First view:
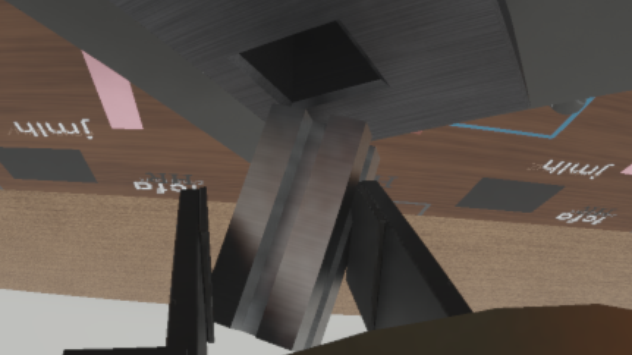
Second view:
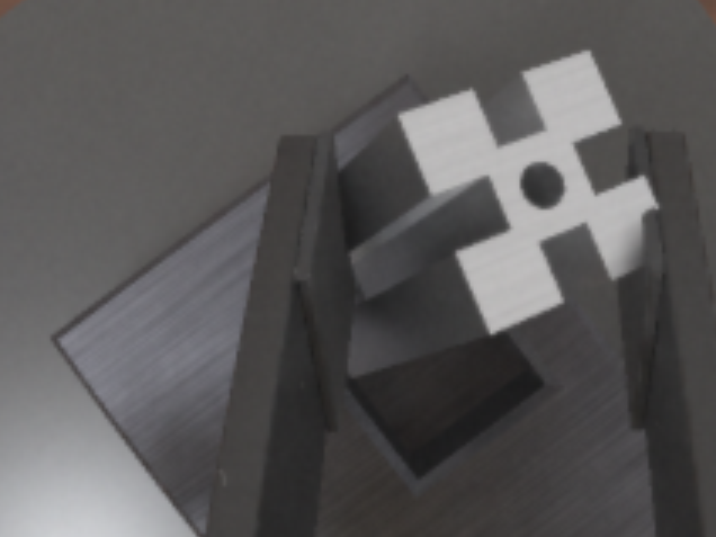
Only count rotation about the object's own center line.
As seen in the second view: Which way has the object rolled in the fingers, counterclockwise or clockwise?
counterclockwise
